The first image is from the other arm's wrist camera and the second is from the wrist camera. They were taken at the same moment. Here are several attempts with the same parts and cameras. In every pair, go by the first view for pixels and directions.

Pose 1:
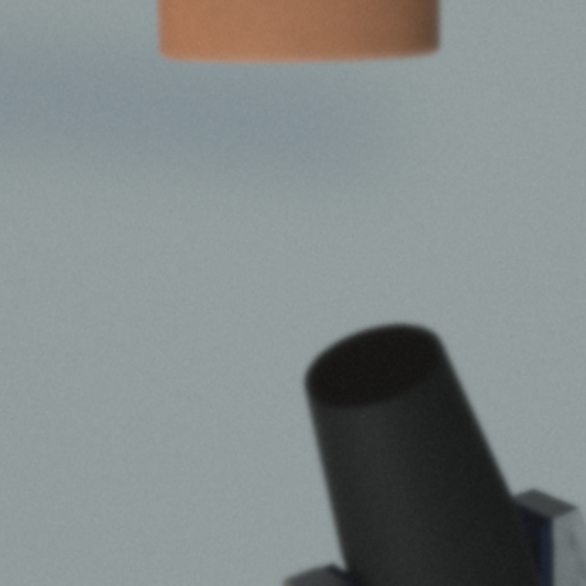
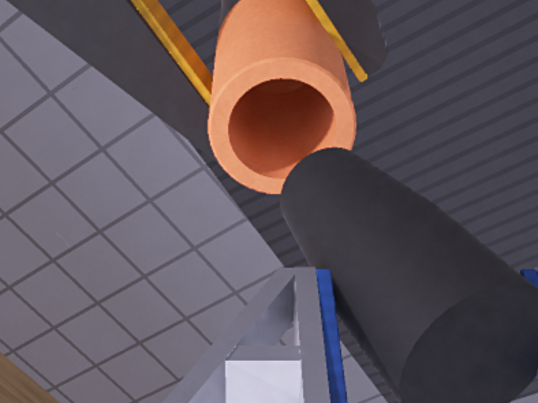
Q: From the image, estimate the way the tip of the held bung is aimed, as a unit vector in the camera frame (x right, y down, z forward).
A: [-0.30, -0.89, -0.35]

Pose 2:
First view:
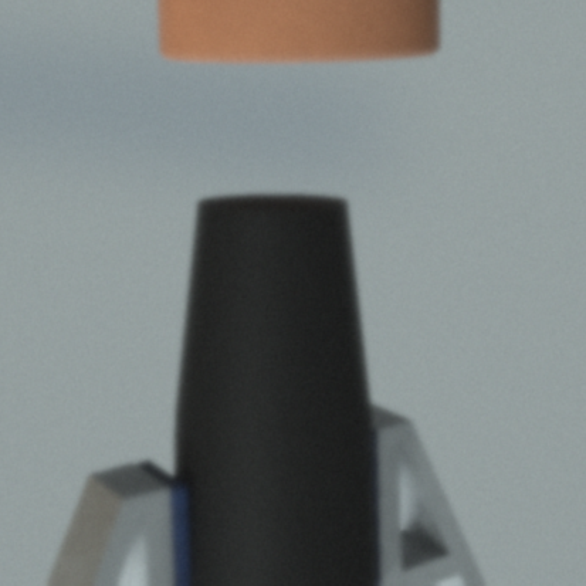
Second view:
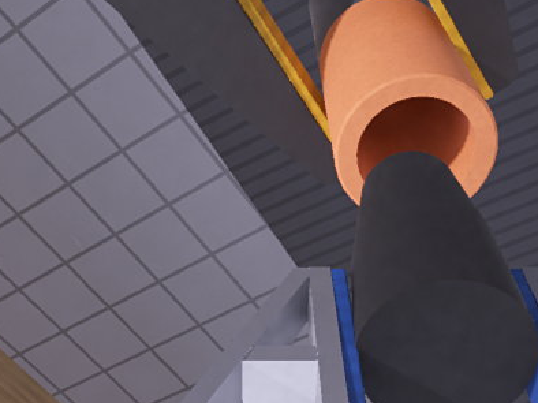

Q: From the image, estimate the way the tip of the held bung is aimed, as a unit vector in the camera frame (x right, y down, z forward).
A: [0.00, -1.00, -0.07]

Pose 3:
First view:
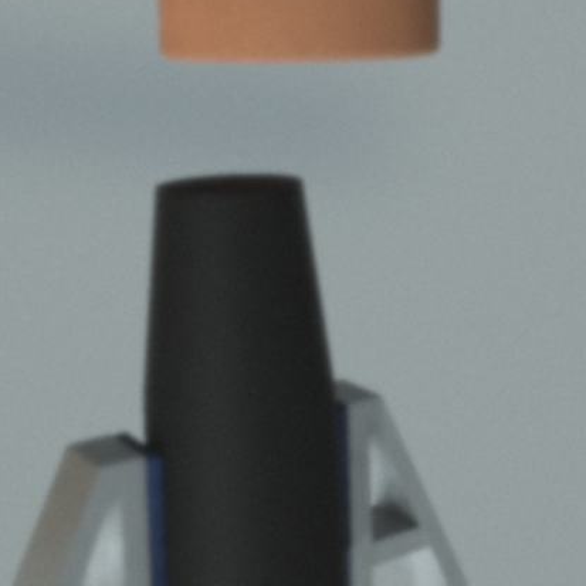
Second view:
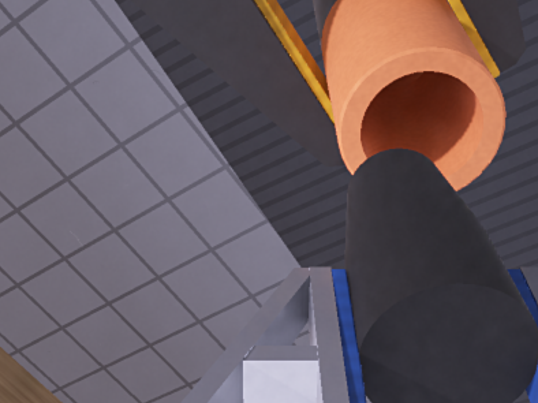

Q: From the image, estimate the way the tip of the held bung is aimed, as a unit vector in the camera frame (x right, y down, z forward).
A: [-0.04, -0.99, -0.12]

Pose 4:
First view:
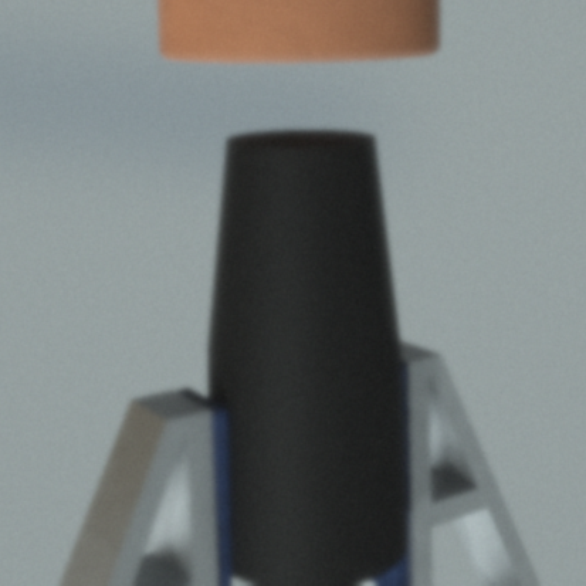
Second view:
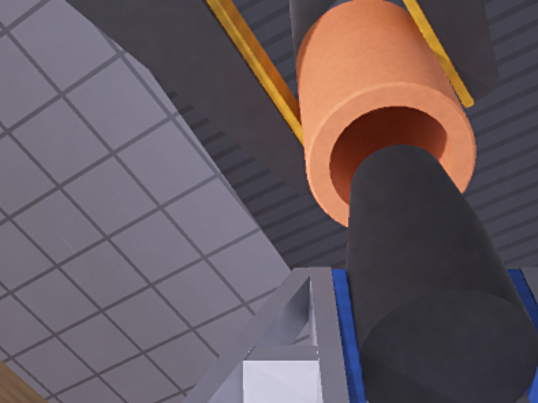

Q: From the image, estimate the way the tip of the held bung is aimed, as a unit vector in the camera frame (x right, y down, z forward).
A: [-0.02, -0.99, -0.14]
